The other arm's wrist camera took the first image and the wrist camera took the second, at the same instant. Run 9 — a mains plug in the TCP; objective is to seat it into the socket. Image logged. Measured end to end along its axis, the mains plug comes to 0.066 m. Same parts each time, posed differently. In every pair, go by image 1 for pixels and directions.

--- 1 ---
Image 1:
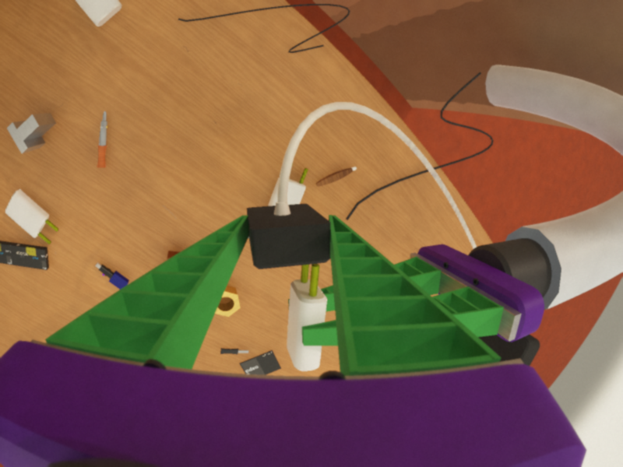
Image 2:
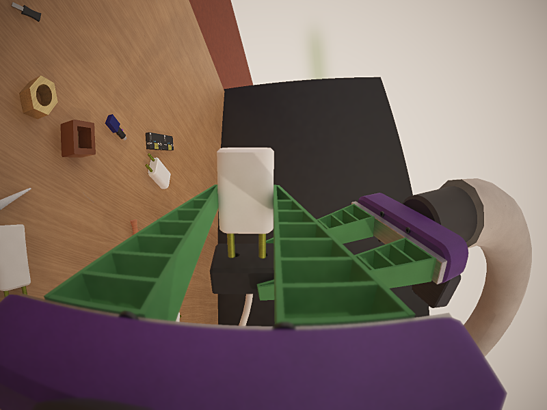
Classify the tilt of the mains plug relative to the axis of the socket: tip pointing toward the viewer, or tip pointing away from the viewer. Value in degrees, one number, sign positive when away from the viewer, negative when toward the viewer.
1.2

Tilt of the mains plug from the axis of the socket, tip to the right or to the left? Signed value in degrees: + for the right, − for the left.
6.2

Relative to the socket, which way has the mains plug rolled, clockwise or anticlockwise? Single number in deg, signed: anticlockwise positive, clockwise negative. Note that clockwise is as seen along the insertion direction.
-2.8

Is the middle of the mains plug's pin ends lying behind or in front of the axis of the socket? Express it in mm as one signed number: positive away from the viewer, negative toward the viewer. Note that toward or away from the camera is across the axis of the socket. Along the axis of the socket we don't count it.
3.7

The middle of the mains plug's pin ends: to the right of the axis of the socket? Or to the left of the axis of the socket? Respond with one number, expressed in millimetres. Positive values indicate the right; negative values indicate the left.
14.2

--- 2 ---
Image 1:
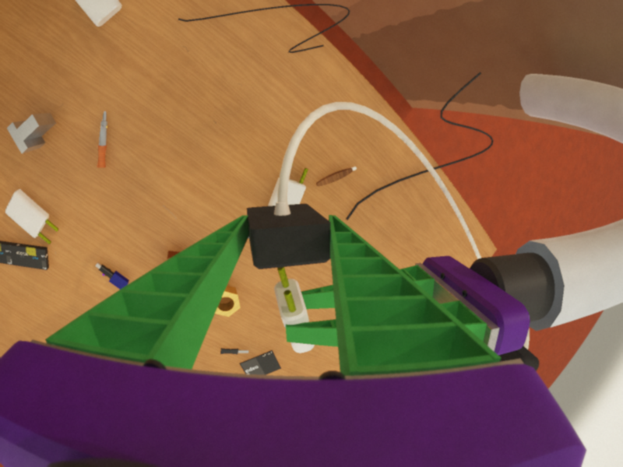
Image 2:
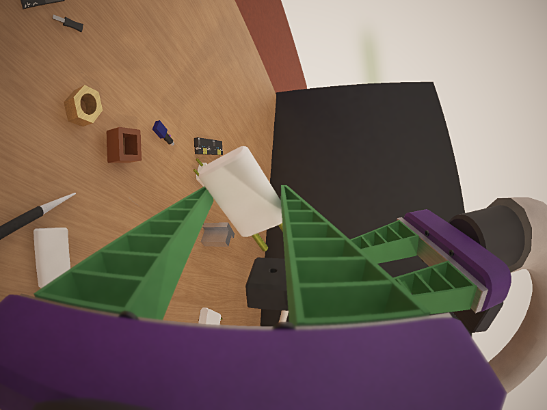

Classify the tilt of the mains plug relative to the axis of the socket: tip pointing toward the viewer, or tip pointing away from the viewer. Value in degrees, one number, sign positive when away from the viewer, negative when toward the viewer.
-28.1

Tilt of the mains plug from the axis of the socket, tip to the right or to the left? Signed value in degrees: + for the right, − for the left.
-8.2

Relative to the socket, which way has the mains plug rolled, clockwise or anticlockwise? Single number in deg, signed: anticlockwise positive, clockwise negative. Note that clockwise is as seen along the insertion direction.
0.1

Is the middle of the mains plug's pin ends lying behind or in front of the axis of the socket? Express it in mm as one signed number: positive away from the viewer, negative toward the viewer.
5.6

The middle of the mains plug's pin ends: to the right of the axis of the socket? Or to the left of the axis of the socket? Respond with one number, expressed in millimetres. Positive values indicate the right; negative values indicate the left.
-1.0

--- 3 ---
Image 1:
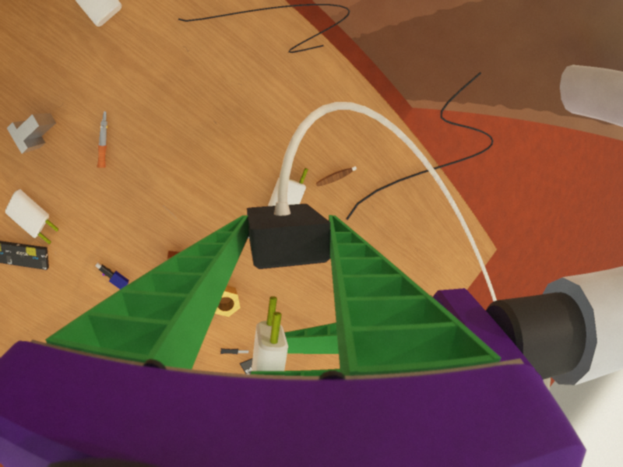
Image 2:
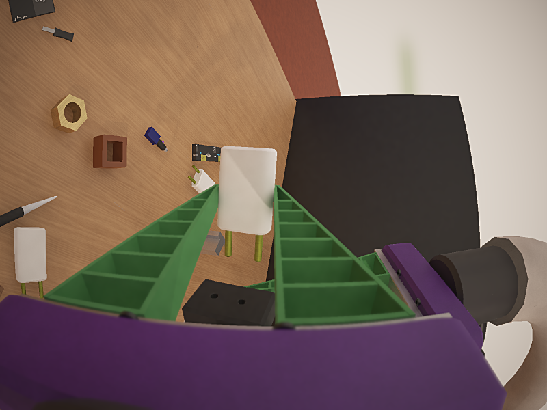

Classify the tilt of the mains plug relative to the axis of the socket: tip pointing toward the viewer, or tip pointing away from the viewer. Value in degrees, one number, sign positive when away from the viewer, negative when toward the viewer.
1.6

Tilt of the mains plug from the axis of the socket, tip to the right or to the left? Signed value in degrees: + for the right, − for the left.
10.9

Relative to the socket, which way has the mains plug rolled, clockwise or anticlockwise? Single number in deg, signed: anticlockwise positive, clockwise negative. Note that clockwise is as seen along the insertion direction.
0.6

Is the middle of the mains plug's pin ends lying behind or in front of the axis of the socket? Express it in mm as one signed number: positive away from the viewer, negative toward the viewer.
-9.4

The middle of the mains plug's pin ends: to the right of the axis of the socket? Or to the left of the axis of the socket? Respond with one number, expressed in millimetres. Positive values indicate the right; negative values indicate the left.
-6.4

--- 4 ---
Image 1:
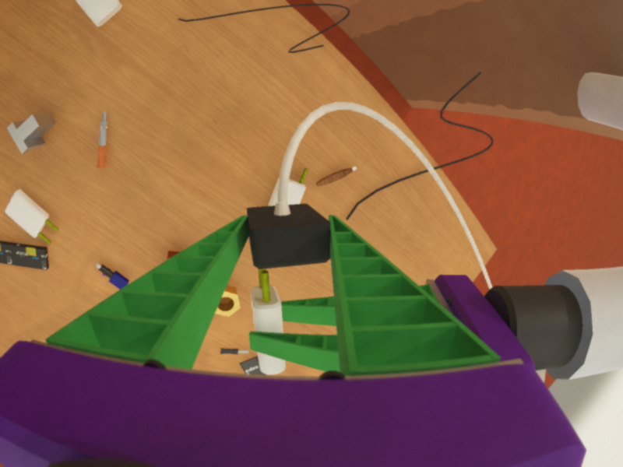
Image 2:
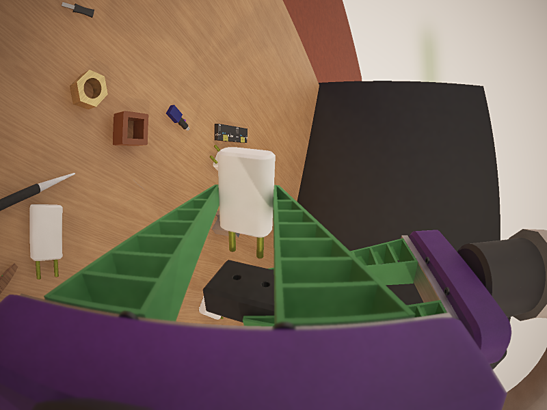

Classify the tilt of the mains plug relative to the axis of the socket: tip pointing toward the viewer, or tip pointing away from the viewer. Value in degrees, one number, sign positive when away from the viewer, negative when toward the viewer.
0.8

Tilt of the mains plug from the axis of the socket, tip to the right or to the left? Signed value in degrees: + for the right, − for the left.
0.3

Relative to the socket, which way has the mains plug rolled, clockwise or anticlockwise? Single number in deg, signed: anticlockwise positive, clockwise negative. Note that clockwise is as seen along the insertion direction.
-1.0

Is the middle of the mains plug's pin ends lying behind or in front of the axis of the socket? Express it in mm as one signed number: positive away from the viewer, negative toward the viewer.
6.8

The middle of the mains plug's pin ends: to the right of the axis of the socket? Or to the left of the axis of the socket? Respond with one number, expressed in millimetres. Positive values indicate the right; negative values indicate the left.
-12.2
